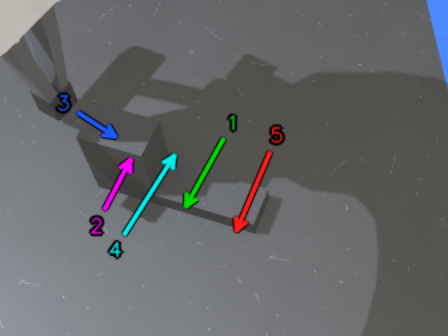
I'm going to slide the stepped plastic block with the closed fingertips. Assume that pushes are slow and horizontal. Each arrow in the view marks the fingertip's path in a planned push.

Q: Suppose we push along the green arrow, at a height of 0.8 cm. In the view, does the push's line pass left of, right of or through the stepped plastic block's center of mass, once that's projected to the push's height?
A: Right of it

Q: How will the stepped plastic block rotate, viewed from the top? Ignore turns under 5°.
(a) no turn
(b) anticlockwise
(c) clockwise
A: c
